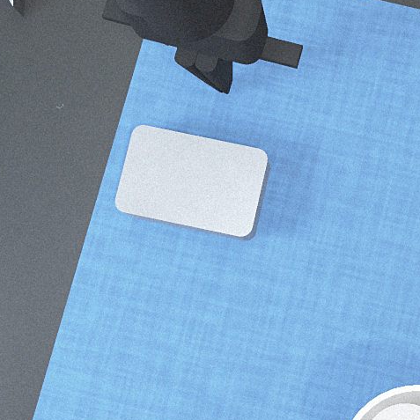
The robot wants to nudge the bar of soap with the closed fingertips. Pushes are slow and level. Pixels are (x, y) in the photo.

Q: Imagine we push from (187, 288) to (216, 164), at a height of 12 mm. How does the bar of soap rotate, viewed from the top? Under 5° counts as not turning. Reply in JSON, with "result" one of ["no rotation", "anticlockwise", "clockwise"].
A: {"result": "anticlockwise"}
